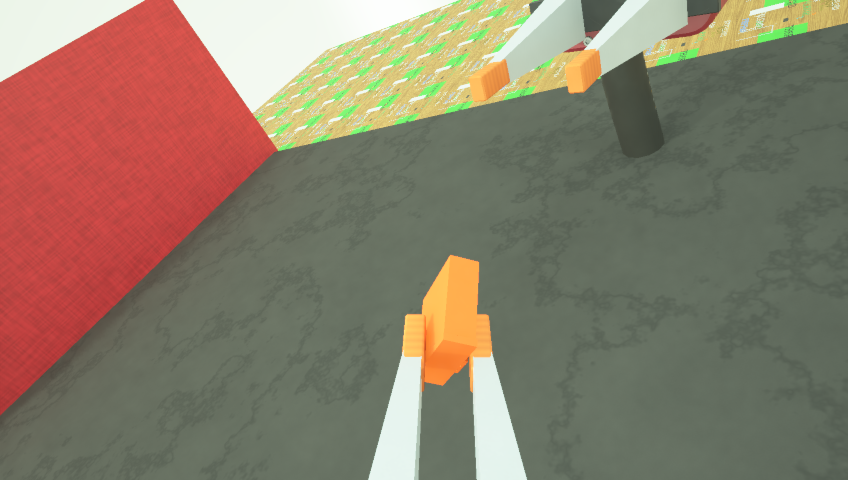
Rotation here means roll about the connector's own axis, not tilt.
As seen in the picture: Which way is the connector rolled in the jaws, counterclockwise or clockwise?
clockwise
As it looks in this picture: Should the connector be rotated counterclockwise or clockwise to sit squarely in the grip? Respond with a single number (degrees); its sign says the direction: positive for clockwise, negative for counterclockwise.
-18
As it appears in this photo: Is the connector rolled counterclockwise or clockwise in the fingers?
clockwise
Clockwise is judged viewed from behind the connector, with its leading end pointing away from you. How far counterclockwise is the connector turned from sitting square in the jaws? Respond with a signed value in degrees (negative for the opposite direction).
-18
